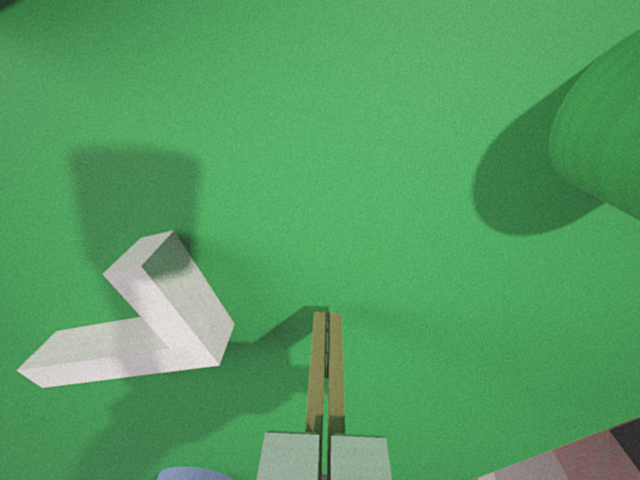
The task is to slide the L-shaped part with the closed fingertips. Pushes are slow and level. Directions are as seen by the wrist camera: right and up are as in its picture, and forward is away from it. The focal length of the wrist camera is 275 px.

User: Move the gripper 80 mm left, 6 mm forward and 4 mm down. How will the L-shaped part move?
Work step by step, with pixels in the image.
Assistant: The push goes from [327, 319] to [162, 323].
In the image, it goes mostly left.
The center of mass is at [140, 332]. Projected to the push's height, it's at [144, 327].
The push's line passes through the center of mass.
Pushing left, through the center of mass, slides it with almost no turn.
Answer: It slides along with almost no turn.

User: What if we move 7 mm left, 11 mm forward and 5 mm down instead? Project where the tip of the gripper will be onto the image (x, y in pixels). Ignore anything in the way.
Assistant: [314, 322]

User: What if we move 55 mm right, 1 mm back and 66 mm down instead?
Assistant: [448, 465]
